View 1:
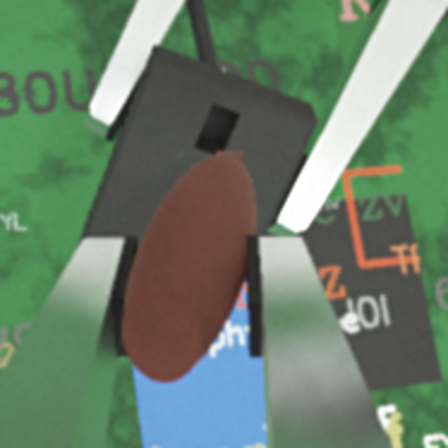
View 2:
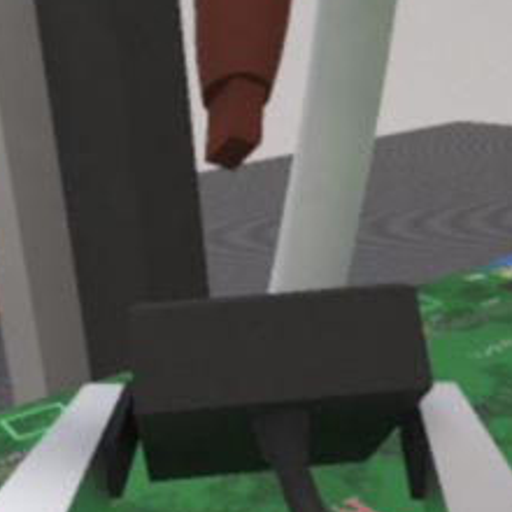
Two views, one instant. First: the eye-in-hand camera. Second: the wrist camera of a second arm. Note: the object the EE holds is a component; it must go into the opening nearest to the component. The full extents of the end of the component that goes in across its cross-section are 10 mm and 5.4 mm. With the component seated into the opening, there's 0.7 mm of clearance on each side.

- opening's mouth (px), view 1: x=217, y=130
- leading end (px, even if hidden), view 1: x=231, y=174
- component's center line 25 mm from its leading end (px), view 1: x=213, y=215
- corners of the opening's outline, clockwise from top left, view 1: x=212, y=102, x=240, y=113, x=221, y=158, x=193, y=147
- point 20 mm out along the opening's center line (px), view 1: x=218, y=160
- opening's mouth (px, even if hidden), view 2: x=267, y=314
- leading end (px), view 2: x=232, y=154
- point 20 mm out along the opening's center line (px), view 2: x=252, y=194
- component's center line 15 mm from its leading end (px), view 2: x=237, y=73
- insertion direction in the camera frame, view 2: [0.10, 0.94, -0.33]
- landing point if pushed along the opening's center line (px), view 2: x=251, y=314
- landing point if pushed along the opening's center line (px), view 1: x=228, y=132
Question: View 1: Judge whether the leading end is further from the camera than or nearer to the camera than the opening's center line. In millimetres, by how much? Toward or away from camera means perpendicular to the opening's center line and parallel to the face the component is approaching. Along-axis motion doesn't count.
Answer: further, 0.6 mm
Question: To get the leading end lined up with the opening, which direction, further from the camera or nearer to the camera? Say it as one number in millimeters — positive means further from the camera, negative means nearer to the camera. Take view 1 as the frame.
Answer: -0.6
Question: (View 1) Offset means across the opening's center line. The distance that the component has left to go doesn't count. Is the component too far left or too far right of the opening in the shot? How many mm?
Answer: Right, 2.5 mm
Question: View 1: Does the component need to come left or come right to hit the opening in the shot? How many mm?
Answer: Left, 2.5 mm
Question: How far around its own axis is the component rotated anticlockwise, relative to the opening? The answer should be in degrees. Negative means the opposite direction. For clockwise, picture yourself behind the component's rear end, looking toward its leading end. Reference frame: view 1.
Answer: 23
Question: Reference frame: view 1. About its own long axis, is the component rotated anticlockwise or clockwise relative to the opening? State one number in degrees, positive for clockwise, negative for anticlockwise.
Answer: -23
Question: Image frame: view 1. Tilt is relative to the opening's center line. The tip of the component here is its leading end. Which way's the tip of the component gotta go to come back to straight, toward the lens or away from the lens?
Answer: Toward
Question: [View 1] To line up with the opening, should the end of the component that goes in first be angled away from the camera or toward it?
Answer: toward
